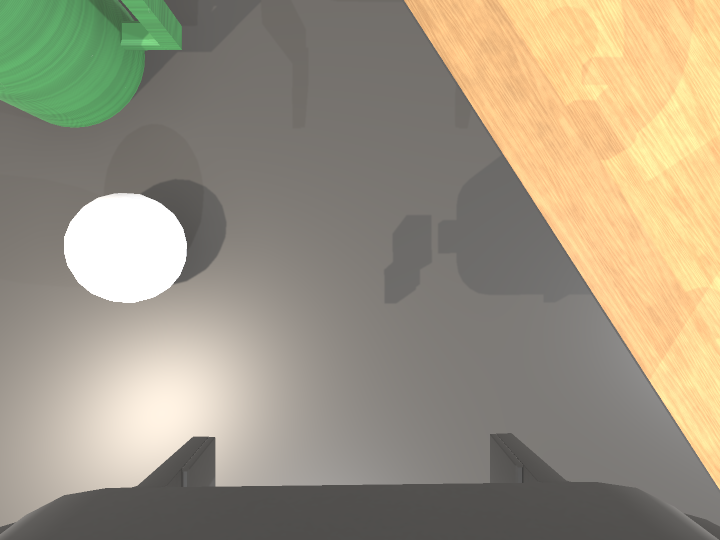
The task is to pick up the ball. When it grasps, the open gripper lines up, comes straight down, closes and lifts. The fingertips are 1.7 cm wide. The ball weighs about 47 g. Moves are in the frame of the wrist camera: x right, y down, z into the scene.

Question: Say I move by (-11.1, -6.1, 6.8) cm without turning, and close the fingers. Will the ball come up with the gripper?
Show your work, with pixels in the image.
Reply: Open fingertips: (3, 253) and (182, 253)
Their height above the table: 5.7 cm
Way in: clear.
Between the pads: nothing. They close 0.3 cm short of it.
Answer: No.

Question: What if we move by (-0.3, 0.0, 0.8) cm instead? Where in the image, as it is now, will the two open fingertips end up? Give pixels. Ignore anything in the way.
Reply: (214, 456) and (471, 453)

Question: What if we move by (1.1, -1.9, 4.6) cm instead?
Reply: (284, 364) and (484, 363)

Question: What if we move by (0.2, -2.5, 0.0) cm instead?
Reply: (222, 376) and (496, 374)

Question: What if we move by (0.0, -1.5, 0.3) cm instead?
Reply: (218, 411) and (486, 408)

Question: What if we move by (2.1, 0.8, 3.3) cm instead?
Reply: (305, 449) and (521, 446)

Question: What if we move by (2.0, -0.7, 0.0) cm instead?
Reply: (289, 443) and (562, 441)
